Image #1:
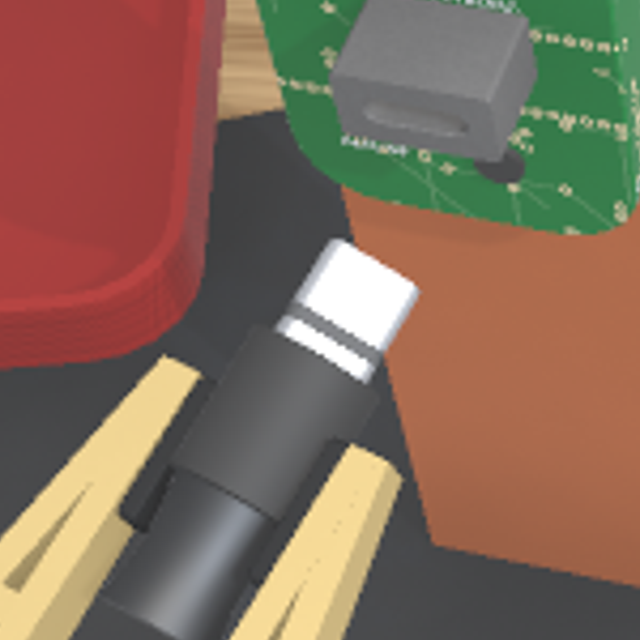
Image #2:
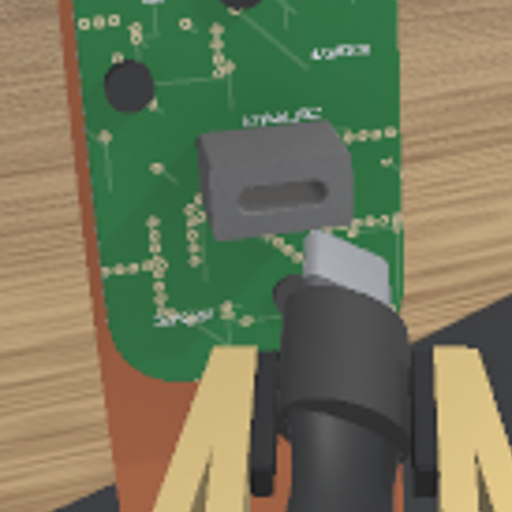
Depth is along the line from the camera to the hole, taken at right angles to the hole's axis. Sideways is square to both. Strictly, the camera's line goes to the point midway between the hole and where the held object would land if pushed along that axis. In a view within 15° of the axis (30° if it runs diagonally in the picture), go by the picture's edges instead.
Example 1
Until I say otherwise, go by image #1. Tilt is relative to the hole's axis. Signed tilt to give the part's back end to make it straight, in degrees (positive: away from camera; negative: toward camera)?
-20°

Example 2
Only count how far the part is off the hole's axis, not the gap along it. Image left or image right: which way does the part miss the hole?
Image right

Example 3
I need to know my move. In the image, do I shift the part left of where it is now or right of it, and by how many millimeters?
Left of it, 2.8 mm

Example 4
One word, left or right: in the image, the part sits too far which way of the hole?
right

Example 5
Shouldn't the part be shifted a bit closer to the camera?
No

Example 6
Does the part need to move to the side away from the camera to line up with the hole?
Yes

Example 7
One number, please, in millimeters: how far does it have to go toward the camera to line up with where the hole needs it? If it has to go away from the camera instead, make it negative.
-2.8 mm

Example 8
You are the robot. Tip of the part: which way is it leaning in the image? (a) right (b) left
a

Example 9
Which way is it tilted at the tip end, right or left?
right
